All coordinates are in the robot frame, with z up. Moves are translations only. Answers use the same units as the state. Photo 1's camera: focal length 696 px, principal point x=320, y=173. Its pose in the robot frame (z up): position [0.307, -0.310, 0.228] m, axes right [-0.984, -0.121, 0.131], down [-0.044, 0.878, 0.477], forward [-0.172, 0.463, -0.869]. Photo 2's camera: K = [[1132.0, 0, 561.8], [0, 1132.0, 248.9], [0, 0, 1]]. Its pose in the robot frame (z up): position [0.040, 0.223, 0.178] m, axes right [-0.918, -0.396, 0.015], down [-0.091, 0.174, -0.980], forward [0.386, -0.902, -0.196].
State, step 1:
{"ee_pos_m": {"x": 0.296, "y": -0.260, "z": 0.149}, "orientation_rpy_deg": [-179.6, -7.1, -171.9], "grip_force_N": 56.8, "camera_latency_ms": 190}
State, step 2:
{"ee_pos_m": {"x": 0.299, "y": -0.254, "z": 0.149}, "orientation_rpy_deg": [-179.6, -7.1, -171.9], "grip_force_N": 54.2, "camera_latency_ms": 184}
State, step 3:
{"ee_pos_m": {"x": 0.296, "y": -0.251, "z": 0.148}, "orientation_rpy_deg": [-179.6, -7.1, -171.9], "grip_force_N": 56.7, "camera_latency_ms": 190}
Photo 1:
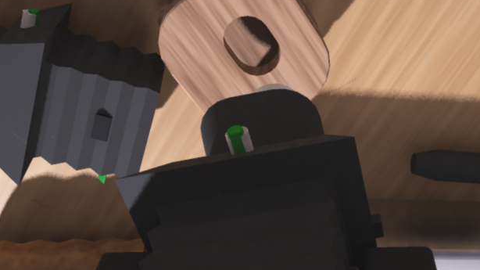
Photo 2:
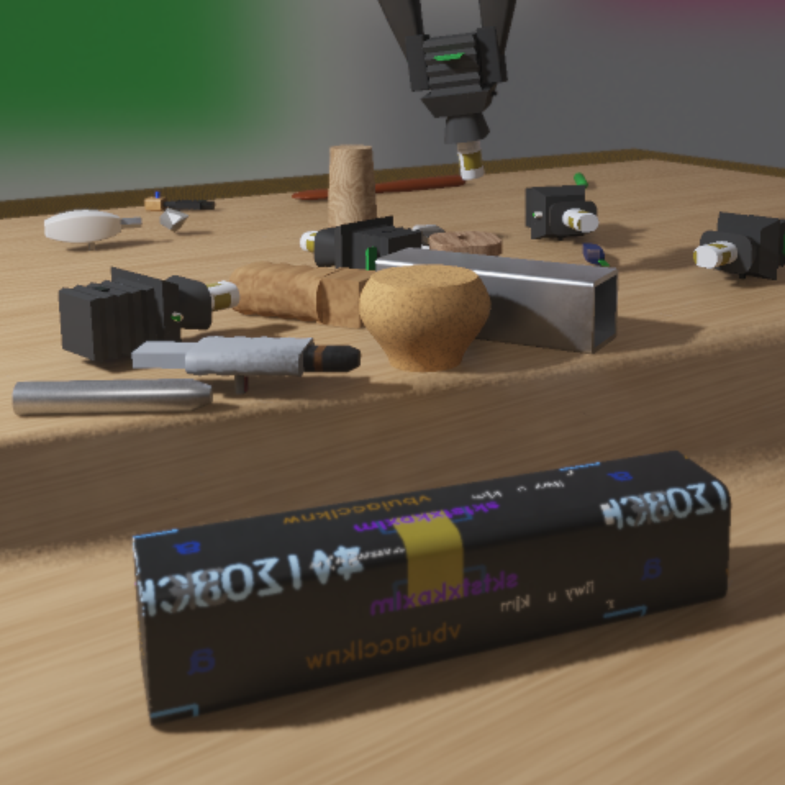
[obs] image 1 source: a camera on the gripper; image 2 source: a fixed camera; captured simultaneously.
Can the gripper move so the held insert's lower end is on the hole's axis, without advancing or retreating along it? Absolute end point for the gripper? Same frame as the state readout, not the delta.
{"x": 0.300, "y": -0.254, "z": 0.148}
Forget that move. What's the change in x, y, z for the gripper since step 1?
{"x": 0.000, "y": 0.009, "z": -0.001}
